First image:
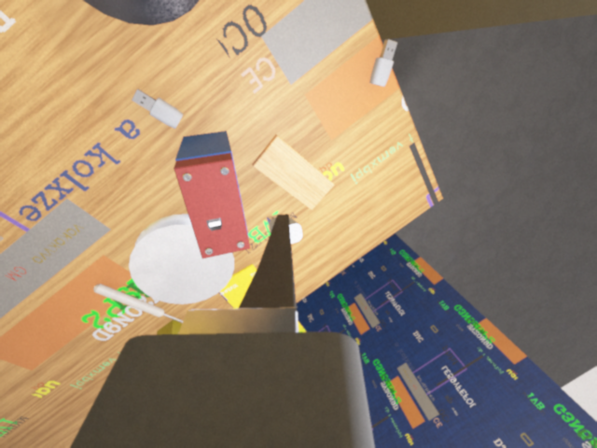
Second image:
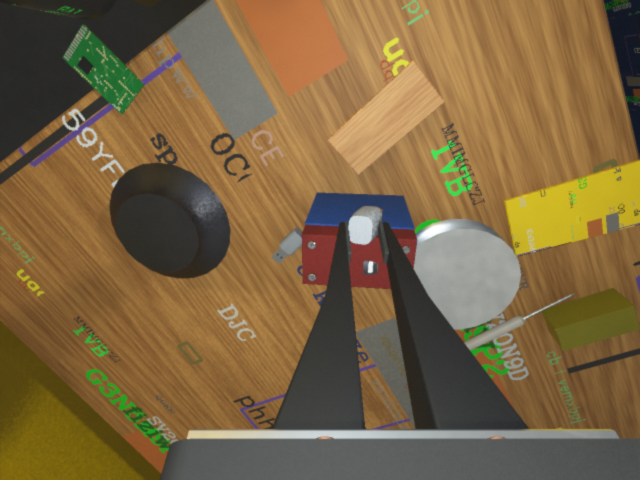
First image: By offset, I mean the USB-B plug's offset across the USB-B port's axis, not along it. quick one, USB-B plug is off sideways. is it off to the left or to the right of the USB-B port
to the right
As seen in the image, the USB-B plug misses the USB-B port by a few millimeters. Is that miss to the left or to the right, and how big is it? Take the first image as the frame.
To the right, 34.2 mm
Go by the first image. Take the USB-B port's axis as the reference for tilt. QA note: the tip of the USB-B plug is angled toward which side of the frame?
Left
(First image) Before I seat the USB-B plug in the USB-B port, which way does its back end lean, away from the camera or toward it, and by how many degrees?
Toward the camera, by 14 degrees.
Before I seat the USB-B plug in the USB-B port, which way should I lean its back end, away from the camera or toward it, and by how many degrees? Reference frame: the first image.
Away from the camera, by 14 degrees.
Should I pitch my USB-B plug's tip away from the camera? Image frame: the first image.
No.
